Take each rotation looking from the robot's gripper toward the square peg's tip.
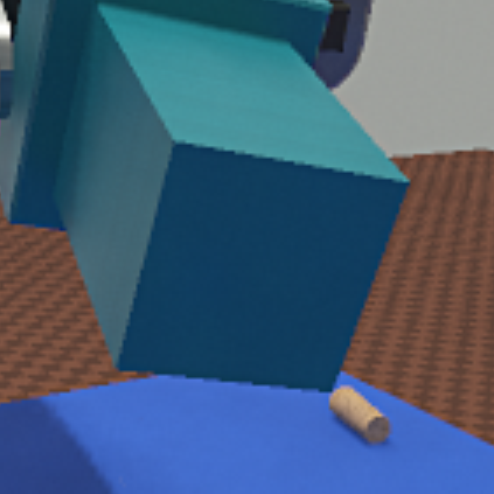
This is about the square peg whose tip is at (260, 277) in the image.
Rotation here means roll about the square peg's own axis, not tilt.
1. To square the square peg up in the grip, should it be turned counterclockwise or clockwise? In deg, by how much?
clockwise, 8°
